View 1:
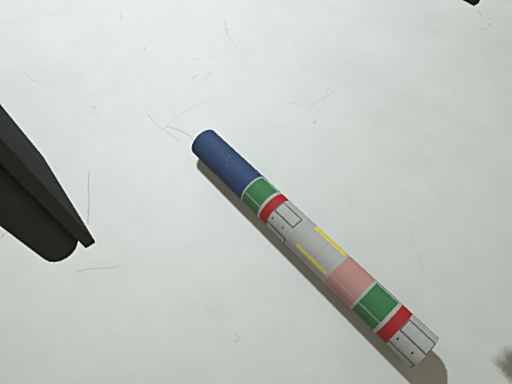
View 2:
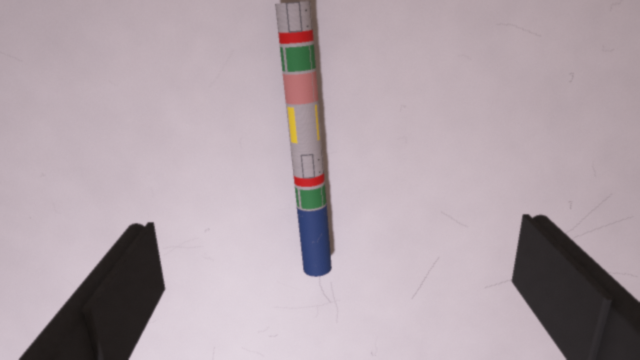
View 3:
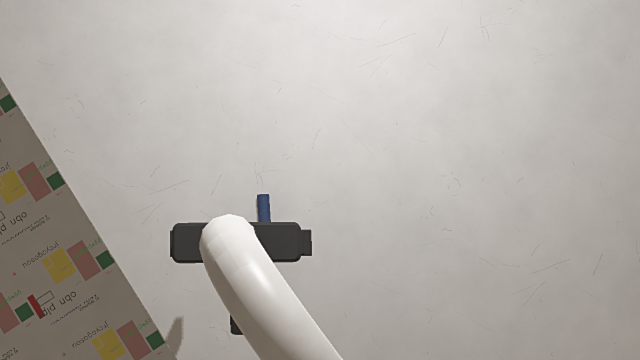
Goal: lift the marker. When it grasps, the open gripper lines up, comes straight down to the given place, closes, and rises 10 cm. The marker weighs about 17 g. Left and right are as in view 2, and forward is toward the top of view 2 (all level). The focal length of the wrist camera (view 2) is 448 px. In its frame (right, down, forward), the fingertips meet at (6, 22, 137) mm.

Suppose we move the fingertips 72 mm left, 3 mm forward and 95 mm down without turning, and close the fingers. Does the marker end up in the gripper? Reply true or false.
false

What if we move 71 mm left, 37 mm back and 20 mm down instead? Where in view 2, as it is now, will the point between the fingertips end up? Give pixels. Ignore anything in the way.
(146, 312)

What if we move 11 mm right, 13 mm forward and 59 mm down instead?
(358, 151)

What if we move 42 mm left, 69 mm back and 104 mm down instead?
(255, 262)

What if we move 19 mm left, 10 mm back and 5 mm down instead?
(277, 270)

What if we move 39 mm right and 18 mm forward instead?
(474, 199)

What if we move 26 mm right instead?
(422, 251)

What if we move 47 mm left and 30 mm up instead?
(152, 317)

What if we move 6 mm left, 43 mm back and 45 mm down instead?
(318, 285)
